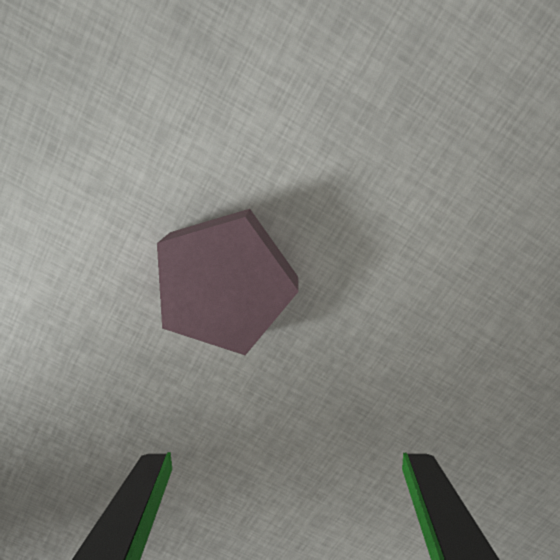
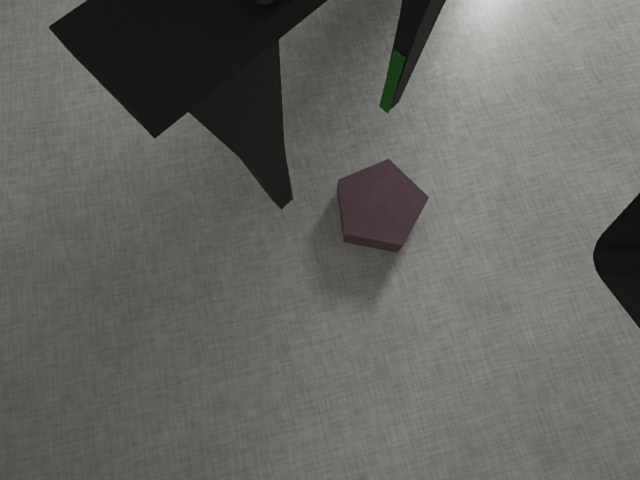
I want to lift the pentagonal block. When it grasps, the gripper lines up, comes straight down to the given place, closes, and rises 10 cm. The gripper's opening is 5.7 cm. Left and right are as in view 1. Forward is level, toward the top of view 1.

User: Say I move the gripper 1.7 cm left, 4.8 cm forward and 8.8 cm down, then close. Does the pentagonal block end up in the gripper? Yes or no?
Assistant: No
